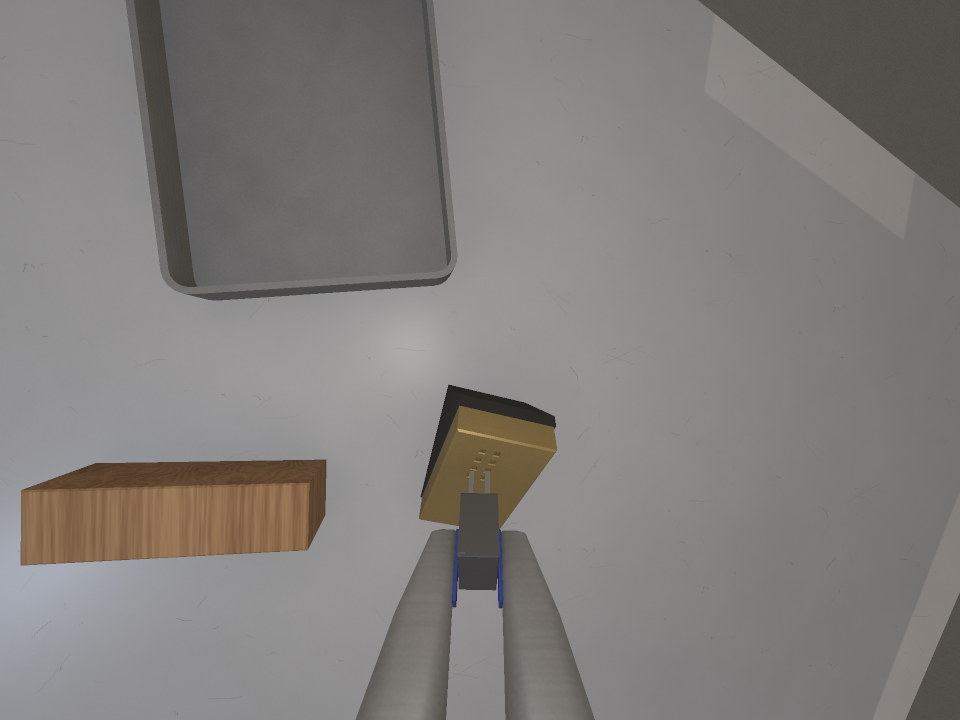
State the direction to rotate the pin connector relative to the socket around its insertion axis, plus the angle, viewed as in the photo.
clockwise, 16°
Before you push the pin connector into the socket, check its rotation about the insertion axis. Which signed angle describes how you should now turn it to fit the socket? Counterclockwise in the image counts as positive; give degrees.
-16°
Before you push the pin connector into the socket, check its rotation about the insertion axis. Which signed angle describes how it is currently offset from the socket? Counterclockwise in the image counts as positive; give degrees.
+16°
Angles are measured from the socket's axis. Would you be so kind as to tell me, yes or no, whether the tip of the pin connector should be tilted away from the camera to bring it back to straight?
No
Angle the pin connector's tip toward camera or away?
toward
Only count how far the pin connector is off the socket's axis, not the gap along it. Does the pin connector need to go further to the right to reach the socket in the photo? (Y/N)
Y
